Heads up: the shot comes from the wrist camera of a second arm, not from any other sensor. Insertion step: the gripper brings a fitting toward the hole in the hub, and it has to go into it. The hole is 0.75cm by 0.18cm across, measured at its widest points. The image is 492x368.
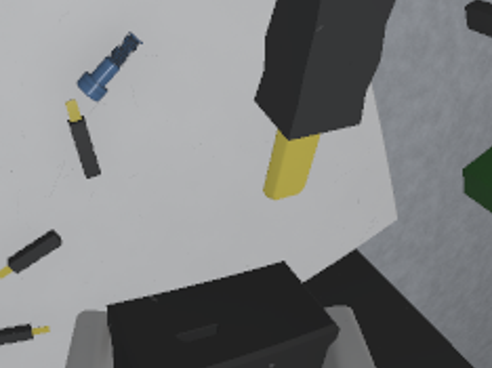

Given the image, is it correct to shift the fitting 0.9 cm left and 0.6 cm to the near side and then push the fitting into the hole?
Not yet. Swing the fitting's rear end 3° left and 10° to the far side, pivoting on its tip. Then make that move, and slide it straight in.

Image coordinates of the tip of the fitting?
[285, 194]

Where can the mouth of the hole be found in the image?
[199, 333]

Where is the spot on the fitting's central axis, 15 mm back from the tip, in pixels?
[308, 107]

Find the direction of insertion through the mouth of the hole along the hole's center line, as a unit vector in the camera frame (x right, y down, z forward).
[-0.04, 0.90, 0.44]

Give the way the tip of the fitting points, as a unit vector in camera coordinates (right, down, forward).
[-0.07, 0.81, 0.59]

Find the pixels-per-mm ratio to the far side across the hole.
4.6

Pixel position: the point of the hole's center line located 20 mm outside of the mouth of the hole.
[210, 240]

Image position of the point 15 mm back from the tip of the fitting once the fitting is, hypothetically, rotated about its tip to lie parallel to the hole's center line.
[301, 97]

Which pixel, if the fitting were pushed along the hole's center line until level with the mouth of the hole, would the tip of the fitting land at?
[260, 316]

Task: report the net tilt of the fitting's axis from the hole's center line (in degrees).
10°
